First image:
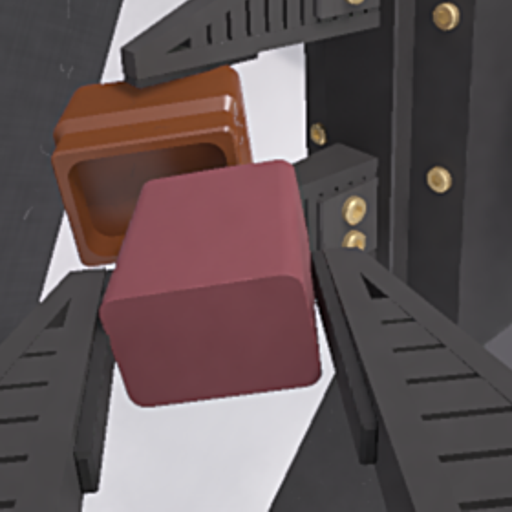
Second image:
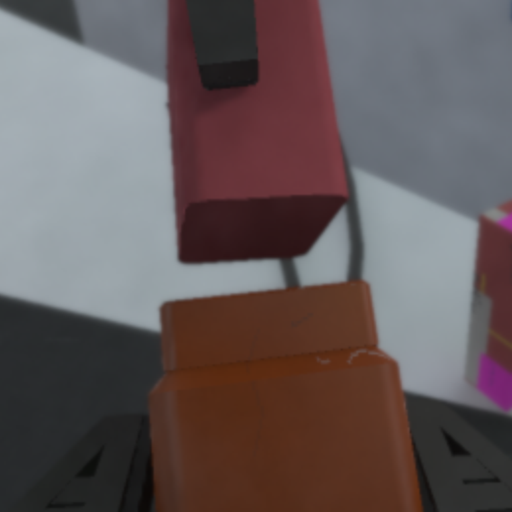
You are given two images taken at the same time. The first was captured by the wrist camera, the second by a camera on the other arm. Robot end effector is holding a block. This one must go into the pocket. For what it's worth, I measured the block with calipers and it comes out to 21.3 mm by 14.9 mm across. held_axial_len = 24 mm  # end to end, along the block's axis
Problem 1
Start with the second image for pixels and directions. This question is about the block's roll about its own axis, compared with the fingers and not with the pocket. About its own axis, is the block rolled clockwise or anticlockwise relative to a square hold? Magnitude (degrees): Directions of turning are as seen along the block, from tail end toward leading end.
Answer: anticlockwise, 9.2 degrees
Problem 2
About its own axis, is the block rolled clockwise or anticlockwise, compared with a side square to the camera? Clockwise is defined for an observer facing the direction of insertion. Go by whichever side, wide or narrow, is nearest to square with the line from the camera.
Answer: anticlockwise
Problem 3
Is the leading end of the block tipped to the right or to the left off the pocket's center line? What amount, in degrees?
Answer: left, 0.8 degrees
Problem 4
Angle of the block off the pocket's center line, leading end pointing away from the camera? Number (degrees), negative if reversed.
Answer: -3.9
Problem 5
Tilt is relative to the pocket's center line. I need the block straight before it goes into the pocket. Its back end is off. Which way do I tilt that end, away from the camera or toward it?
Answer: Toward the camera.
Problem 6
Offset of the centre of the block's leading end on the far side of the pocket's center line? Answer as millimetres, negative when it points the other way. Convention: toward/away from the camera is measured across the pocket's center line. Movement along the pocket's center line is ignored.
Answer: -11
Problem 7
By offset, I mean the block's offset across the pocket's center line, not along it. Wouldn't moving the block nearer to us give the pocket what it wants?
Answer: No
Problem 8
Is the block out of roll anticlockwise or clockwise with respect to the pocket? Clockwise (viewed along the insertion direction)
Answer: anticlockwise
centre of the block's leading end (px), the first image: (225, 215)
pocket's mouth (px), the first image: (154, 201)
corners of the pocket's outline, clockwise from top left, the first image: (63, 163), (223, 139), (240, 237), (90, 259)
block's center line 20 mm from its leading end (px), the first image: (215, 315)
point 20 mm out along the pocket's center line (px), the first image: (138, 291)
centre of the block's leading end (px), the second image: (255, 234)
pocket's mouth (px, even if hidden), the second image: (256, 307)
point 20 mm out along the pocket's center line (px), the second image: (237, 141)
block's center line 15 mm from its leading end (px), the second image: (241, 101)
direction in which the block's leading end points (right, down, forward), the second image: [0.12, 0.94, -0.33]
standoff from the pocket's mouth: 6 mm
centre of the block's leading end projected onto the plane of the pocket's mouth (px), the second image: (261, 294)
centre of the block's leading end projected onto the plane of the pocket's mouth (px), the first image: (225, 192)
